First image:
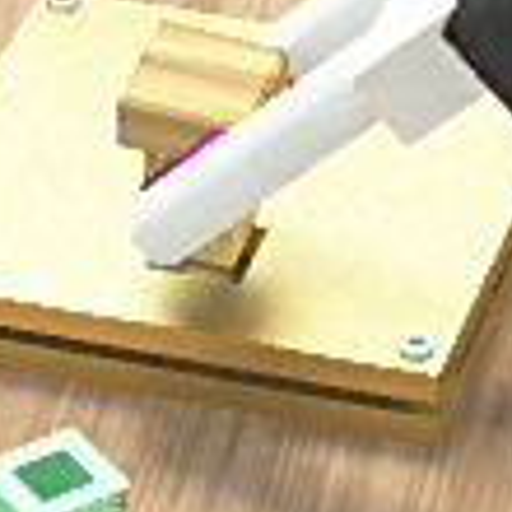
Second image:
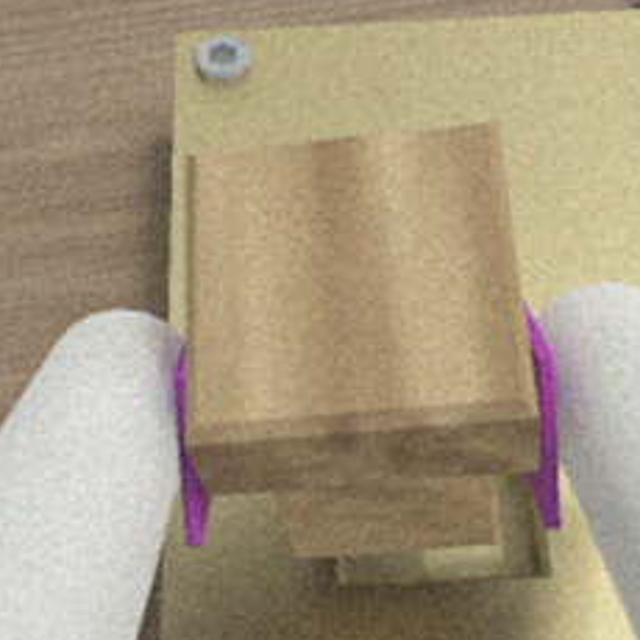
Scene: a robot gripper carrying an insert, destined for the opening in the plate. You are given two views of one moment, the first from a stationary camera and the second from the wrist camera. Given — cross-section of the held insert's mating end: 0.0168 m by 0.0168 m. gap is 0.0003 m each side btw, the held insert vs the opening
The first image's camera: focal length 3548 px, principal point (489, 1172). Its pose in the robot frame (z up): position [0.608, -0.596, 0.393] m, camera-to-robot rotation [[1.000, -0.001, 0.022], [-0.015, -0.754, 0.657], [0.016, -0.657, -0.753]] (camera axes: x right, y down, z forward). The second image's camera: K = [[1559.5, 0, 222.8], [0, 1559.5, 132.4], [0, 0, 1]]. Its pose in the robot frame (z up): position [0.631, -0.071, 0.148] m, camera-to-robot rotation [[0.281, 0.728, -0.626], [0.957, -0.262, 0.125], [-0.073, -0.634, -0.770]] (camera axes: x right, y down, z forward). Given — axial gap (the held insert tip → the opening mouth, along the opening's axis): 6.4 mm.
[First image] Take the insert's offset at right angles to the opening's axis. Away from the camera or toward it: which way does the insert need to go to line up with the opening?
away
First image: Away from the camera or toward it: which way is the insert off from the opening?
toward
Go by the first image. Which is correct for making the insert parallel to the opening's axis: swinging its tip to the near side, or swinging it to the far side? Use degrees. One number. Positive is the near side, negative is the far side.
7
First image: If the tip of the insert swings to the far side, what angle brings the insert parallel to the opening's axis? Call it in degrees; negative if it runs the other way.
-7
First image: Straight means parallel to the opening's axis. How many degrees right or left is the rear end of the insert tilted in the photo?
3° right.
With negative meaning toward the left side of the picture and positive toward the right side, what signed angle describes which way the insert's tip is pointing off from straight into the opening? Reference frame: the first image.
-3°
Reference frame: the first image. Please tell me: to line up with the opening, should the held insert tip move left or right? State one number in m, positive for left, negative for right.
-0.0006
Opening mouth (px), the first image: (206, 247)
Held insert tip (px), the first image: (201, 230)
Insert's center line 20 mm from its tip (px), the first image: (202, 142)
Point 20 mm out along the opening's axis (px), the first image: (201, 151)
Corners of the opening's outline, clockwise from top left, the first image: (176, 213), (265, 228), (236, 281), (145, 265)
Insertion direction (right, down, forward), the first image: [-0.02, 0.66, 0.75]
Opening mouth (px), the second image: (435, 483)
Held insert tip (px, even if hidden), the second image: (390, 461)
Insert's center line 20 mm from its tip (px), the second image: (368, 363)
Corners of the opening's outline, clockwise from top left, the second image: (336, 403), (519, 396), (543, 570), (345, 576)
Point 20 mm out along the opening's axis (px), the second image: (443, 370)
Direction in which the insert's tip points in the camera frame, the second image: [0.17, 0.55, 0.81]
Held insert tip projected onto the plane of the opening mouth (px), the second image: (389, 494)
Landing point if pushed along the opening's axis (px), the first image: (203, 261)
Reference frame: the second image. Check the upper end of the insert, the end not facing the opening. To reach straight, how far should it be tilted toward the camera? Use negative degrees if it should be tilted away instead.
-6°
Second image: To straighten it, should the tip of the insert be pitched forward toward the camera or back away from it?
The tip should be pitched forward toward the camera.
